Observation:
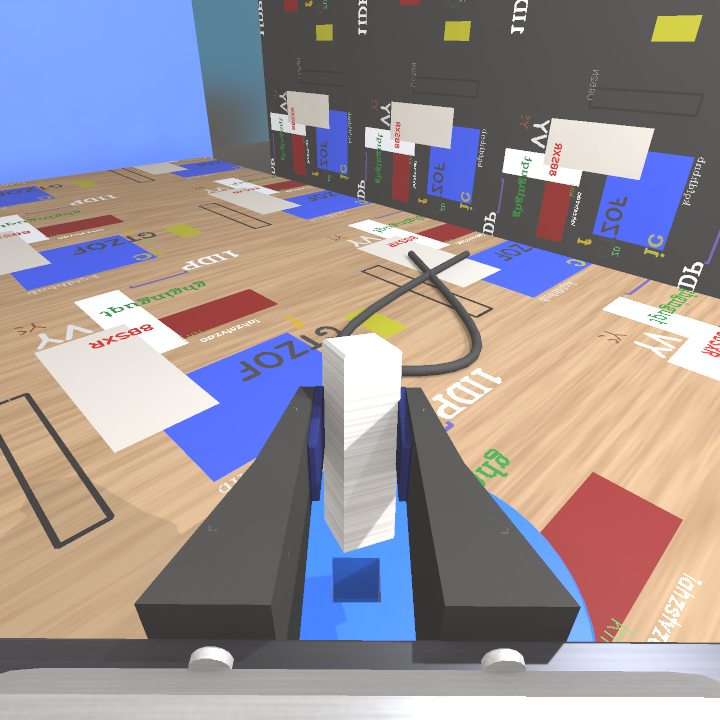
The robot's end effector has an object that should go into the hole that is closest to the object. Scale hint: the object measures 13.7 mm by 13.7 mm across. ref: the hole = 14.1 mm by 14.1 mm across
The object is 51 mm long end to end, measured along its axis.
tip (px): (358, 530)
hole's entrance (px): (355, 579)
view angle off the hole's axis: 34 degrees
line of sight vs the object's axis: 51 degrees
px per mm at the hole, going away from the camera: 3.2
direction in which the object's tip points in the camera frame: [-0.02, 0.94, 0.34]
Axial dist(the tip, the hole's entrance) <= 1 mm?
no
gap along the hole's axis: 23.1 mm
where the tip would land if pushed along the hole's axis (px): (357, 584)
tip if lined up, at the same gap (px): (356, 525)
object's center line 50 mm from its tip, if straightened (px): (359, 369)
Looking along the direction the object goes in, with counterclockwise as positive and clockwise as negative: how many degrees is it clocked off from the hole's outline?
24°
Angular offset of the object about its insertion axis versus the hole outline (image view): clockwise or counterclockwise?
counterclockwise
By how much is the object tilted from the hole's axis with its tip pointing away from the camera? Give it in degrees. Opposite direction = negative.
-12
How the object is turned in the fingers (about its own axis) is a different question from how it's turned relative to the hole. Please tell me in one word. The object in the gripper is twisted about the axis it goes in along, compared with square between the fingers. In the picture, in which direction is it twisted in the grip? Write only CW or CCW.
CCW
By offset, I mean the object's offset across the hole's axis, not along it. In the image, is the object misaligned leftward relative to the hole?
No
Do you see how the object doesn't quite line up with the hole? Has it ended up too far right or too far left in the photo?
It's ended up too far right.
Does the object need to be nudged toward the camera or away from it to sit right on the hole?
Away from it
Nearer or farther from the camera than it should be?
nearer
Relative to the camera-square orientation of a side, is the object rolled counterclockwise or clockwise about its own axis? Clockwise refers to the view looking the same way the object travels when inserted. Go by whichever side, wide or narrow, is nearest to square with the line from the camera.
counterclockwise
